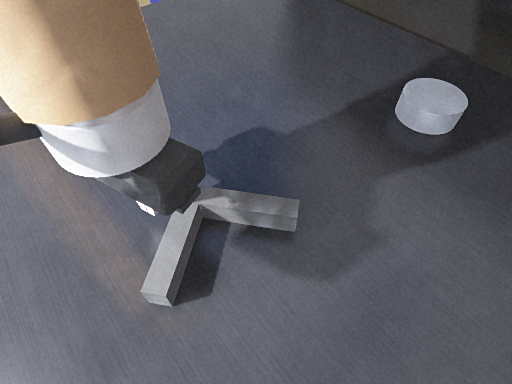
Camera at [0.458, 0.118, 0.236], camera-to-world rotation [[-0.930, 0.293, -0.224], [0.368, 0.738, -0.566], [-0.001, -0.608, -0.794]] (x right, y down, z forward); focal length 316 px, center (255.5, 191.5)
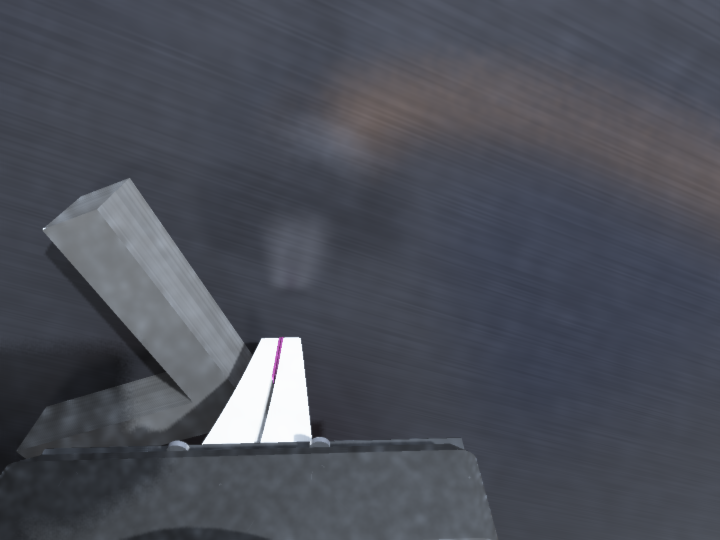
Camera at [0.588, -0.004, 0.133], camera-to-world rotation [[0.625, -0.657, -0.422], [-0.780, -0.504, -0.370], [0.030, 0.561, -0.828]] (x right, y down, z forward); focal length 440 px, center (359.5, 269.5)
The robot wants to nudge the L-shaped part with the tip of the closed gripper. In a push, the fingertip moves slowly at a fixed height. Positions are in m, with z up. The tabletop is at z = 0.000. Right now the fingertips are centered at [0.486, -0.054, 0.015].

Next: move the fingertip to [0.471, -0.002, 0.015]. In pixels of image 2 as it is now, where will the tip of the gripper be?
[128, 298]

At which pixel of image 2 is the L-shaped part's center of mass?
[152, 368]

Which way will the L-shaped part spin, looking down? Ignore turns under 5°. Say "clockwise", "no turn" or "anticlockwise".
anticlockwise
